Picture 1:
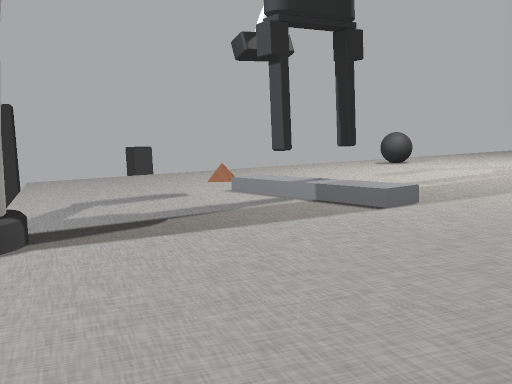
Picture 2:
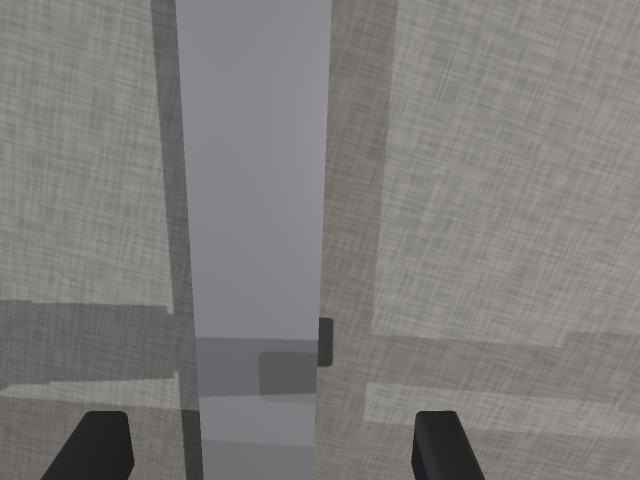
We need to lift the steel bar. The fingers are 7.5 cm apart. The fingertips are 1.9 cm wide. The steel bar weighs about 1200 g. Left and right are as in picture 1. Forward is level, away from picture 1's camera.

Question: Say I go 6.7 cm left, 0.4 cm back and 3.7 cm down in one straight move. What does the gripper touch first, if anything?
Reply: The steel bar
